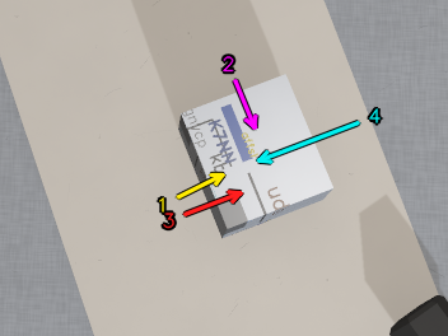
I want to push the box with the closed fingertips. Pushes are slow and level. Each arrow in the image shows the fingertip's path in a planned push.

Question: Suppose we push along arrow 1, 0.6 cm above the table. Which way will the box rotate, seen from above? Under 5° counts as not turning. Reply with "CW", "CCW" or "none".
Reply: none
